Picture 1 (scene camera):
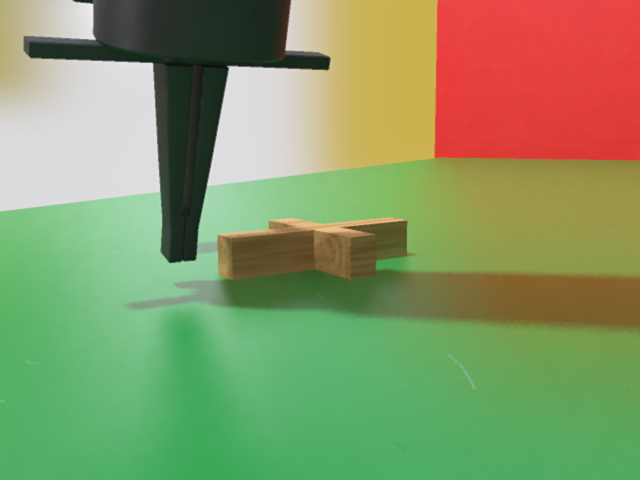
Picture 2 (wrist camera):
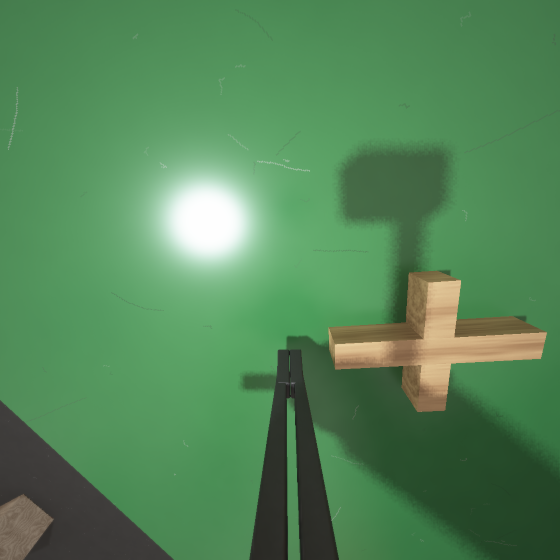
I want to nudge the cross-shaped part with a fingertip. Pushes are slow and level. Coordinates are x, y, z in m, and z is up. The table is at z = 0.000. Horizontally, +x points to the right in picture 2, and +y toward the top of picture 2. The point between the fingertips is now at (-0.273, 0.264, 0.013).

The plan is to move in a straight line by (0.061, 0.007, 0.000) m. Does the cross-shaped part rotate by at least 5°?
No.
